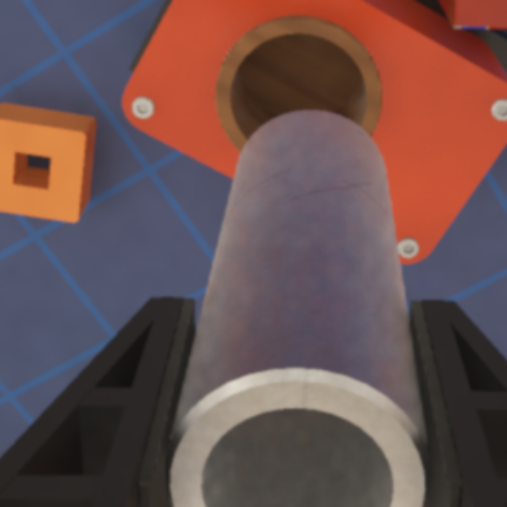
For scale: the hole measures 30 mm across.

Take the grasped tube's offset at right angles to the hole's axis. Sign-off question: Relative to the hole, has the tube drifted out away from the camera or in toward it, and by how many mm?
Out away from the camera, 0.8 mm

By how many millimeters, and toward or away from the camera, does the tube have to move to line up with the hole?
0.8 mm toward the camera.

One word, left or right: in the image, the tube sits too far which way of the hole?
right

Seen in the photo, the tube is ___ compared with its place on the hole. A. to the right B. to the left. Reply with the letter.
A
